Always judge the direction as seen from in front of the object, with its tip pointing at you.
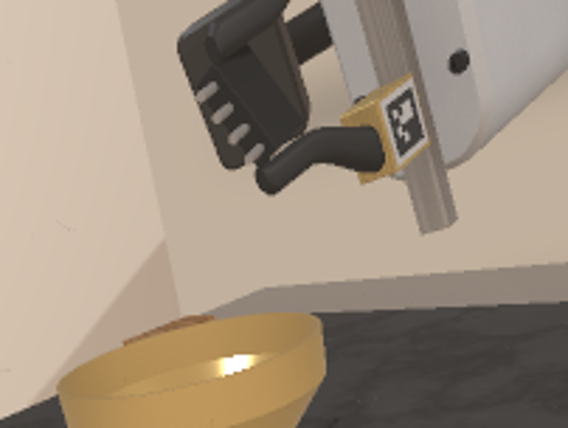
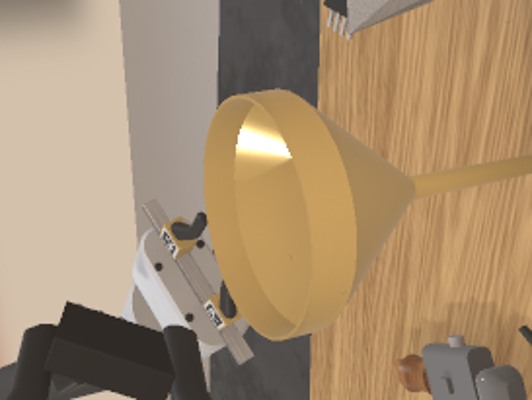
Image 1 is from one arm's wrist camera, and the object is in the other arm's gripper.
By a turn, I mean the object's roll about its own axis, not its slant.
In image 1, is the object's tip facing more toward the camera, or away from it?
Toward
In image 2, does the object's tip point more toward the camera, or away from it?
Away
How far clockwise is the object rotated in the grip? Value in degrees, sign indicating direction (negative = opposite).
-18
